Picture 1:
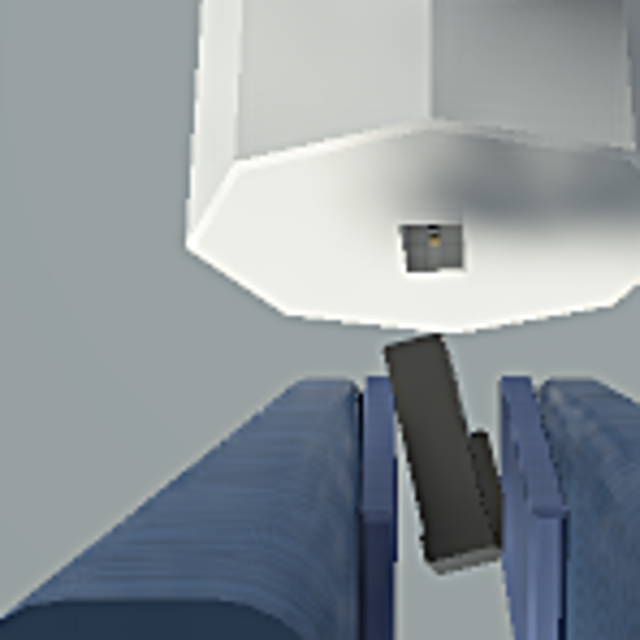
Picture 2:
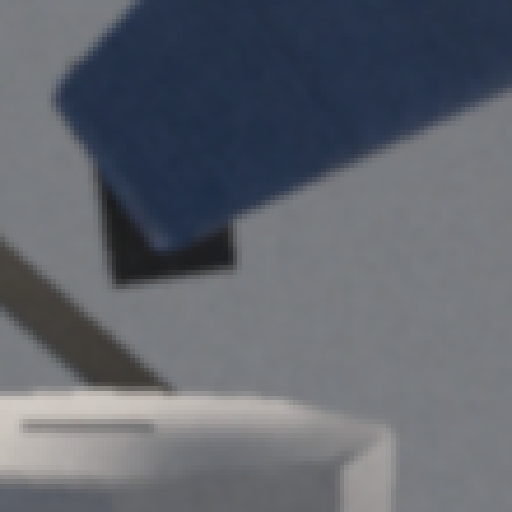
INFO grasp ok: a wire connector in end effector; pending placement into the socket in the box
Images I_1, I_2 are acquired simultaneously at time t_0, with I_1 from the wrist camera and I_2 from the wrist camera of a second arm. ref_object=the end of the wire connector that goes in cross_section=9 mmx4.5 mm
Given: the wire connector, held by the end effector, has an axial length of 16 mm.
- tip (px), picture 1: (417, 350)
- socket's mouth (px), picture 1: (433, 248)
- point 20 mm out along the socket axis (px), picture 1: (436, 492)
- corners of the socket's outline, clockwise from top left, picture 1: (399, 225), (462, 223), (466, 270), (406, 272)
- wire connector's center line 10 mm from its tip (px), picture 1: (447, 481)
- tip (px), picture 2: (171, 272)
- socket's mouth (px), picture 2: (88, 425)
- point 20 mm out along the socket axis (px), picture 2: (88, 144)
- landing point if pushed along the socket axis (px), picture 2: (171, 423)
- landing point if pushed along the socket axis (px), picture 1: (416, 218)

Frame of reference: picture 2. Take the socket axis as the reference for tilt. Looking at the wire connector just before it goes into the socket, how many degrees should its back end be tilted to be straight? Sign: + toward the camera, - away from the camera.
-12.5°

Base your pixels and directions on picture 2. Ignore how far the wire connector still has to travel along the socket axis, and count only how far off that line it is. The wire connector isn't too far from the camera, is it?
Yes, it is.

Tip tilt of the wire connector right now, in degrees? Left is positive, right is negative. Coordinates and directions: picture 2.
-7.3°

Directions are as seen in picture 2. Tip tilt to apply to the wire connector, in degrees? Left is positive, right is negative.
+7.3°

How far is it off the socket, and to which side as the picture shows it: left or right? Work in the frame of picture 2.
6 mm to the right

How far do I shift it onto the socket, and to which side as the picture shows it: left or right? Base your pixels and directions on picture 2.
6 mm to the left

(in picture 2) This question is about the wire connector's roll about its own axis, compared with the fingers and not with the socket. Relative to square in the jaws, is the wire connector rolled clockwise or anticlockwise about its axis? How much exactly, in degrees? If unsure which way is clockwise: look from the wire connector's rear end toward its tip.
6.5 deg anticlockwise

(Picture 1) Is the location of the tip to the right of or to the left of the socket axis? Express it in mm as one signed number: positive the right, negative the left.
-1

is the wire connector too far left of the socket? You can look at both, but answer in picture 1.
yes

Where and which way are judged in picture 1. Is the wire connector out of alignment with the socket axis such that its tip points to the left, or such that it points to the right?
left

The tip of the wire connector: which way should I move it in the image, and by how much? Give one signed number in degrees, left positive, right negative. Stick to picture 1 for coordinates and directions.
-12.4°
